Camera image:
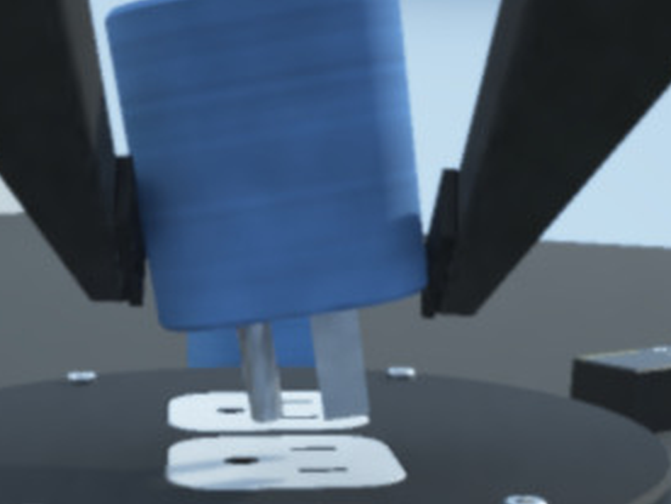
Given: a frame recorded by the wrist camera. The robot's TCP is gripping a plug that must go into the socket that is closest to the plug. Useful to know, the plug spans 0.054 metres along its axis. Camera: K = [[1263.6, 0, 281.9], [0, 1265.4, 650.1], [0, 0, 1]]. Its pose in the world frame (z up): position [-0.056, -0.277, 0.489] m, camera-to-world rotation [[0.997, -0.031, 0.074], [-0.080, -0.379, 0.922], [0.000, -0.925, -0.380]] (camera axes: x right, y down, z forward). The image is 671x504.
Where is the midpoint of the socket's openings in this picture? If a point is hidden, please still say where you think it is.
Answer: (282, 459)
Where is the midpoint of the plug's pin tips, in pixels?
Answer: (309, 414)
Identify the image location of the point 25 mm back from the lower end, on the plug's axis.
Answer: (282, 230)
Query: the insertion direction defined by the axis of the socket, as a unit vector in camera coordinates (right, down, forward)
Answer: [0.00, 0.92, 0.38]
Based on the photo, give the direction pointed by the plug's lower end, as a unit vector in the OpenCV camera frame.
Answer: [0.15, 0.92, 0.37]
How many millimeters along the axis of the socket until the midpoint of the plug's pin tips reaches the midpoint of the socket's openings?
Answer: 6.3 mm
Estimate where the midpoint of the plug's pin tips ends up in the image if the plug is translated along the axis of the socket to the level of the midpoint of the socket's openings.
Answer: (308, 457)
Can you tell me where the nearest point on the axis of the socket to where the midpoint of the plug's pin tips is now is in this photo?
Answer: (282, 416)
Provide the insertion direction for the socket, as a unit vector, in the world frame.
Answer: [0.00, 0.00, -1.00]
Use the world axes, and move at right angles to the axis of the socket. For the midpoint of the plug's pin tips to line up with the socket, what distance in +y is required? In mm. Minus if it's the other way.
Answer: -1.1
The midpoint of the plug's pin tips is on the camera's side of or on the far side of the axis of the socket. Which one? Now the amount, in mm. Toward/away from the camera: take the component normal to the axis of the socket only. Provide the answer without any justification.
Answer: 1.5 mm to the far side
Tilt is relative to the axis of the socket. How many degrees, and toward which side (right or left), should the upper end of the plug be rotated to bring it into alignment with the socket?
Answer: 9° to the right
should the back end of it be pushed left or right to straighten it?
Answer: right
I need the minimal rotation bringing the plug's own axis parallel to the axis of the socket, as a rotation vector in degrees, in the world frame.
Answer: [1, 8, 0]
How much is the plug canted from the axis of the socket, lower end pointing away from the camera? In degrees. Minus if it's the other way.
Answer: 0
